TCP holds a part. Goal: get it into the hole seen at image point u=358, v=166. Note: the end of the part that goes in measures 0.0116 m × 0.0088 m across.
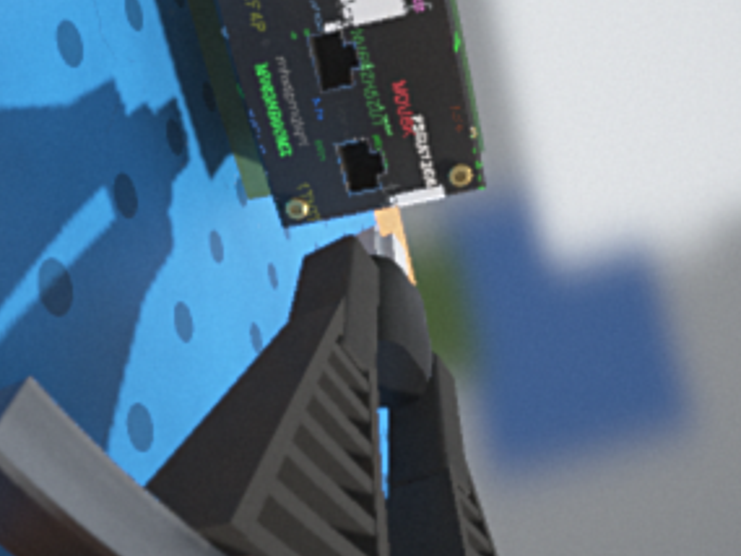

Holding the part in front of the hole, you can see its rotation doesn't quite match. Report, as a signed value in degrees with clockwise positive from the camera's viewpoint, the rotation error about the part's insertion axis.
-16 degrees
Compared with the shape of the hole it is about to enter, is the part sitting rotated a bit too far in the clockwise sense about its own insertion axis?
No
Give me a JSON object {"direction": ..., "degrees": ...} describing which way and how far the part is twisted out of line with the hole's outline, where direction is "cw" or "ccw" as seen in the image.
{"direction": "ccw", "degrees": 16}
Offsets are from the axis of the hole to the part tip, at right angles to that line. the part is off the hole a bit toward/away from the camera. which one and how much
away, 11.4 mm
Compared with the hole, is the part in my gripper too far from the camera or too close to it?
It's too far from the camera.
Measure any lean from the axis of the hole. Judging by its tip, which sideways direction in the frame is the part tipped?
Left
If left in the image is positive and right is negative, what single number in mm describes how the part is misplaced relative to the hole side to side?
-5.0 mm
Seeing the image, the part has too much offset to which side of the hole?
The right
